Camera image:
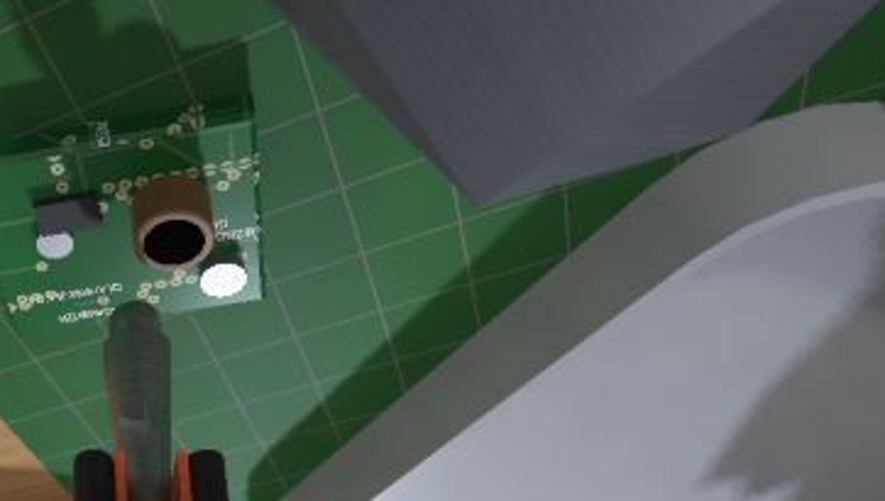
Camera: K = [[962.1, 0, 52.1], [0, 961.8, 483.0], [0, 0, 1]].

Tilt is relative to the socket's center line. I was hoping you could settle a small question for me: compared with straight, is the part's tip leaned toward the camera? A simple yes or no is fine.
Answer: No
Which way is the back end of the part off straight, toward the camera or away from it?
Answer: Toward the camera, by 3.8°.
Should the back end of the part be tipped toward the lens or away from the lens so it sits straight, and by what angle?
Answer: Away from the lens, 3.8°
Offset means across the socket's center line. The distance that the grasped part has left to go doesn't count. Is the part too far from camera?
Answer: Yes
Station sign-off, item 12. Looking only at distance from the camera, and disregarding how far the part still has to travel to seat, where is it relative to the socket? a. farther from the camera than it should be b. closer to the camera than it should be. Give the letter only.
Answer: a
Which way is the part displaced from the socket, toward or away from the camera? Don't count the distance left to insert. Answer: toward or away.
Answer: away
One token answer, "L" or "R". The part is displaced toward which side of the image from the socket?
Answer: L
